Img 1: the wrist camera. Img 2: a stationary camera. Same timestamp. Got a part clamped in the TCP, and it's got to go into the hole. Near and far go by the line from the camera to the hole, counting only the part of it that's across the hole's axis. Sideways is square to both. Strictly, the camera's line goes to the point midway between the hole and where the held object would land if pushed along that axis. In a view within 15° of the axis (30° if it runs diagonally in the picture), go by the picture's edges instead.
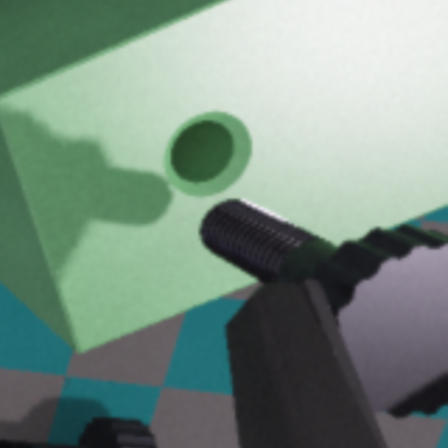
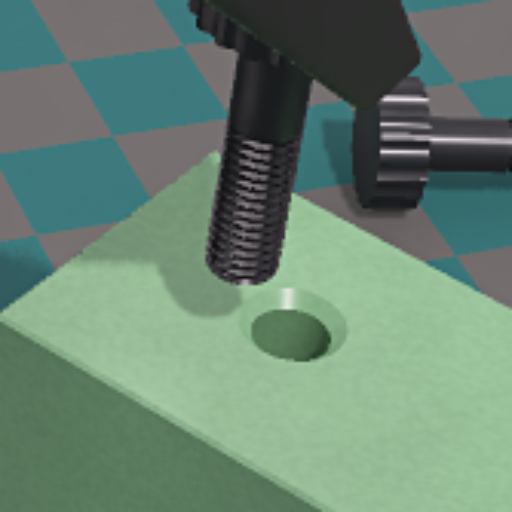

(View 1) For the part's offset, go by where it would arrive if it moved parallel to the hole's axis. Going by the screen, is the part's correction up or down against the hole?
The correction is up on the screen.
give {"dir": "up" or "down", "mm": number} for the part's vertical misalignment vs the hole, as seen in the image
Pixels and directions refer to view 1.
{"dir": "down", "mm": 5}
